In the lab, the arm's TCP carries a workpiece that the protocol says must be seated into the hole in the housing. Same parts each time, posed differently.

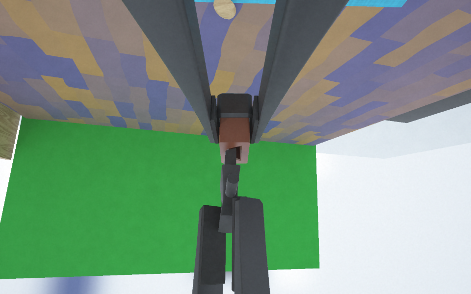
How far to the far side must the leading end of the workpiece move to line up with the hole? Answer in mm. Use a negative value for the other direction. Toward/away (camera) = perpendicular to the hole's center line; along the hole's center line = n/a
0.1
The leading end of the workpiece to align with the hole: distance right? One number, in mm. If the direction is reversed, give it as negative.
2.1
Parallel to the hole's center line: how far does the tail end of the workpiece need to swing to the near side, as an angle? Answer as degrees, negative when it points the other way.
-8
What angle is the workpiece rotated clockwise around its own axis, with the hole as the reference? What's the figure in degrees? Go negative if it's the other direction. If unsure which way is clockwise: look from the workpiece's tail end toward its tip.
5
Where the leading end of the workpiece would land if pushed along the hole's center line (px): (229, 153)
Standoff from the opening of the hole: 1.1 mm

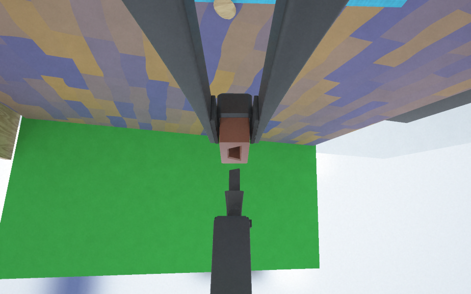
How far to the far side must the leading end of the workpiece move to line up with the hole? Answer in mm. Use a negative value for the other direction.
0.0
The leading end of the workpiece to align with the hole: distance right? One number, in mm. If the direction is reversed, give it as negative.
0.0
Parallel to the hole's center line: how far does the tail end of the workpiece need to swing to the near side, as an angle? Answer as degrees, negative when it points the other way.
0
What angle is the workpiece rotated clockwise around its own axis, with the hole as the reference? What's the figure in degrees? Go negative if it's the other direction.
0
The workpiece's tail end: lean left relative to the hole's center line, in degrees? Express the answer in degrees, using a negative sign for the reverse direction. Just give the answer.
0
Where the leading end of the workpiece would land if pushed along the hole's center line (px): (234, 153)
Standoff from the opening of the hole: 9.3 mm

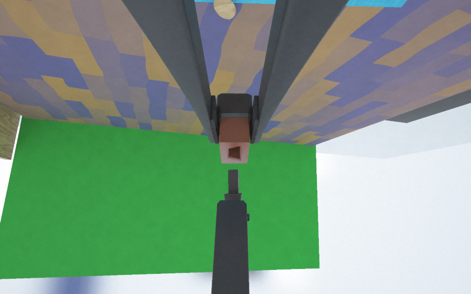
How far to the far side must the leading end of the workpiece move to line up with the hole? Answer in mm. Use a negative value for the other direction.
-7.0
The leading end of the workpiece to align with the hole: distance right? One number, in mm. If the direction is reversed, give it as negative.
0.3
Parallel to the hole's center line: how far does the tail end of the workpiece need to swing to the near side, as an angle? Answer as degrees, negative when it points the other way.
16
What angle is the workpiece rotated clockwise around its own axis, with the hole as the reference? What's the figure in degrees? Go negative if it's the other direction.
-3
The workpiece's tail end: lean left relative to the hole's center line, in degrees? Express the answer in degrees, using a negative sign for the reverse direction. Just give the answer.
-1
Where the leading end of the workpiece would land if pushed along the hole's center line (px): (233, 159)
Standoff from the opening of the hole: 5.4 mm

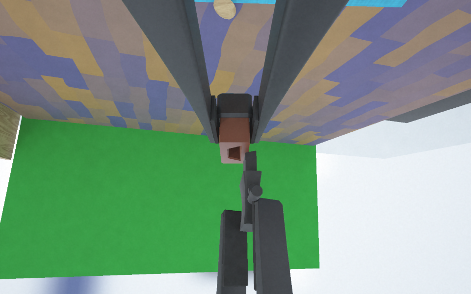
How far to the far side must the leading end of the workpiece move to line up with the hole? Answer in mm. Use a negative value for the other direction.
-0.3
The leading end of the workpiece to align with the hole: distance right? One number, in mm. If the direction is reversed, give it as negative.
-6.6
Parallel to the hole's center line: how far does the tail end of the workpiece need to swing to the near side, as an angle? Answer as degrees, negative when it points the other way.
0
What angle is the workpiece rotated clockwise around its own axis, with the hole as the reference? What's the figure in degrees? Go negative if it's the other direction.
3
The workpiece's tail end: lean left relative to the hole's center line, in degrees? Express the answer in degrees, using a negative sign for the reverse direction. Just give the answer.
0
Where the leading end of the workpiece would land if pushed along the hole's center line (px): (249, 153)
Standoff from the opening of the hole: 1.2 mm

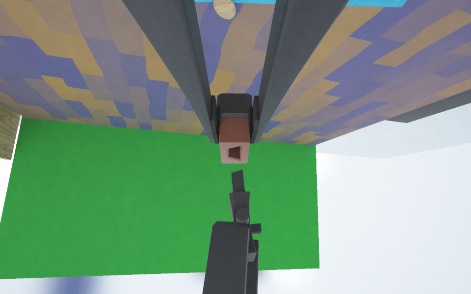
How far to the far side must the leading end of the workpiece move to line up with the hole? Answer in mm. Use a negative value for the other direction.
6.3
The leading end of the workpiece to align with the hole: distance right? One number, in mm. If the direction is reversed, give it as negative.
-1.1
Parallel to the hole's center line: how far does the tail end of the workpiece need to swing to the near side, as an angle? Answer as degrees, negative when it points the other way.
-6
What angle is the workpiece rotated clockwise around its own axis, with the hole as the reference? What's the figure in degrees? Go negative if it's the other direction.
0
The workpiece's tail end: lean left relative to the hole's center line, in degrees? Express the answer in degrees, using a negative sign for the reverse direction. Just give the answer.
-5
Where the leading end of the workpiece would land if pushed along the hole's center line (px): (236, 148)
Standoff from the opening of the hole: 12.9 mm

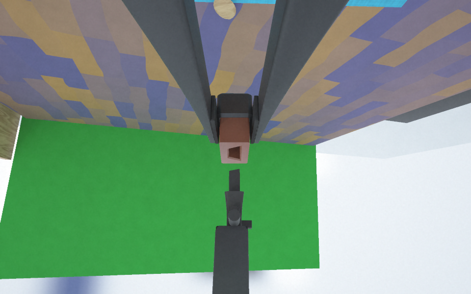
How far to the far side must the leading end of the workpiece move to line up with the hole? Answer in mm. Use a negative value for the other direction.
0.2
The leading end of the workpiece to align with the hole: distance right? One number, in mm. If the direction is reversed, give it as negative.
0.0
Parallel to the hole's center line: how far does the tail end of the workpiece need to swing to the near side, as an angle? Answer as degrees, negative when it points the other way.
0
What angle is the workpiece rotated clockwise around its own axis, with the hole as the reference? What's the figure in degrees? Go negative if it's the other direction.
0
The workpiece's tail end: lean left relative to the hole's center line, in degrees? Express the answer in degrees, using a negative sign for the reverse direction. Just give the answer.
0
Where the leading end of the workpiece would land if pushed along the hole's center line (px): (234, 153)
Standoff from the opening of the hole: 9.7 mm

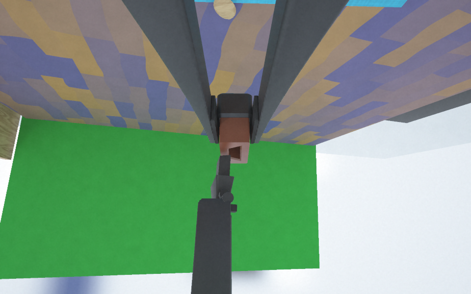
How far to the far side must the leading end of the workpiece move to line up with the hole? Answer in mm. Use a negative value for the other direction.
-0.9
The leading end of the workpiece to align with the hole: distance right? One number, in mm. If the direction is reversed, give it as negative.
5.0
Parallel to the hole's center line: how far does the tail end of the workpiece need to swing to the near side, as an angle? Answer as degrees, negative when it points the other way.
2
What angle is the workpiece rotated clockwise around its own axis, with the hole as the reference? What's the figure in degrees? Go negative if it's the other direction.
11
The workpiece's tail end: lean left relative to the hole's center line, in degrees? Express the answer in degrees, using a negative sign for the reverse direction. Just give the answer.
3
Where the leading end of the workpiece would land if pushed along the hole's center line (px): (223, 154)
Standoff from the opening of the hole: 2.5 mm

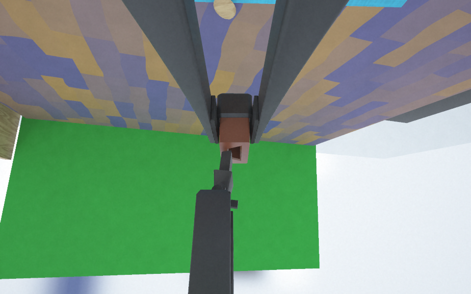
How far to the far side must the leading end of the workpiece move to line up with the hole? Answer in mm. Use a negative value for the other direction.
-0.3
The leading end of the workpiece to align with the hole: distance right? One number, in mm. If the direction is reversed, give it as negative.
3.2
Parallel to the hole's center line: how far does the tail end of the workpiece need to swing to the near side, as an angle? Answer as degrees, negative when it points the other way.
1
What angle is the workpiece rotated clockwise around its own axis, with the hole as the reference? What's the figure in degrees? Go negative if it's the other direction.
-1
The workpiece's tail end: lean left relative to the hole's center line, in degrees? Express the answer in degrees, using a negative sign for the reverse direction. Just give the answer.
6
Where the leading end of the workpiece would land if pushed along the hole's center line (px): (227, 153)
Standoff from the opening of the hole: 0.9 mm
